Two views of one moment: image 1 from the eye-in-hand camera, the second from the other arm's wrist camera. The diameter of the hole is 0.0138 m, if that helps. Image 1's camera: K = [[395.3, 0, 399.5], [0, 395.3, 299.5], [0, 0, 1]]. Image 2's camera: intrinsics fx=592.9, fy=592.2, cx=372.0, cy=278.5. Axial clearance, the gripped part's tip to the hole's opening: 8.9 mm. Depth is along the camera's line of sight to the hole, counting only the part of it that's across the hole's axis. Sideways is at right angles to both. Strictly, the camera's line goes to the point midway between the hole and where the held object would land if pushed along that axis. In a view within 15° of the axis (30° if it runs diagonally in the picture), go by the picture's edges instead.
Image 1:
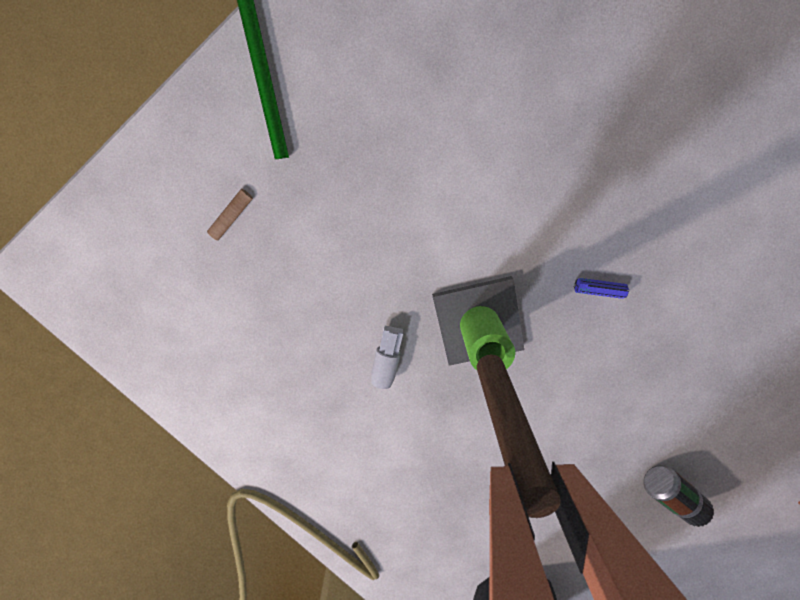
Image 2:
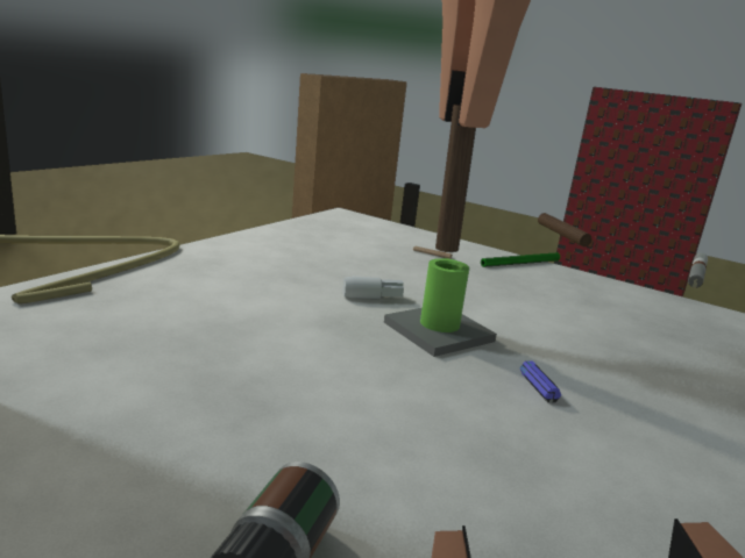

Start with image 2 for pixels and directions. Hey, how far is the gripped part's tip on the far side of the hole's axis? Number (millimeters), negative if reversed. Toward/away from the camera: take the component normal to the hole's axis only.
2

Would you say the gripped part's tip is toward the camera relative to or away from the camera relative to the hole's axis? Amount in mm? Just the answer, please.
2 mm away
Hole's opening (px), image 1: (492, 354)
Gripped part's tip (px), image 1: (490, 366)
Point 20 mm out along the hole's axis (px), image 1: (500, 376)
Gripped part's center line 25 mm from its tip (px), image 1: (501, 397)
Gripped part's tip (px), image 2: (446, 248)
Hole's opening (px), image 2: (449, 265)
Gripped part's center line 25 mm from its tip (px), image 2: (452, 206)
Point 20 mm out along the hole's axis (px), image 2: (454, 231)
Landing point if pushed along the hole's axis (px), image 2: (444, 263)
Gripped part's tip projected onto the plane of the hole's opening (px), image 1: (486, 357)
